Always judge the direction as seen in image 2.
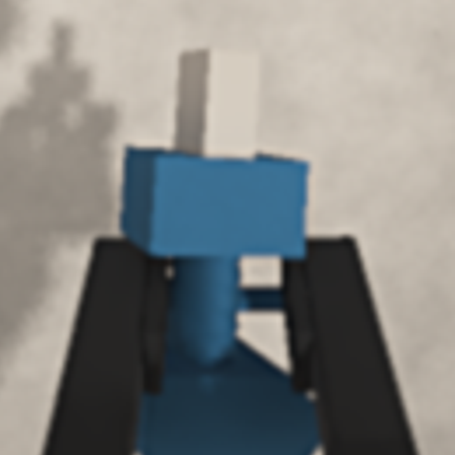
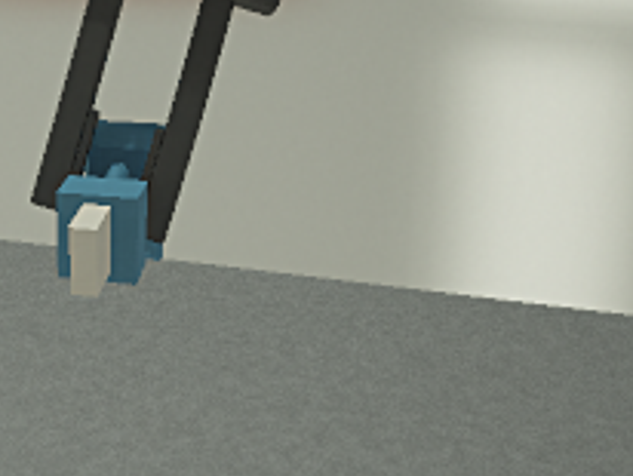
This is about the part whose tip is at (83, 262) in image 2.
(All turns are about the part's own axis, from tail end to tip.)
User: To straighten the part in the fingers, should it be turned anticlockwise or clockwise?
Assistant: Clockwise
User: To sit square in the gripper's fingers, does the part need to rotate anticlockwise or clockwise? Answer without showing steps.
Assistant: Clockwise
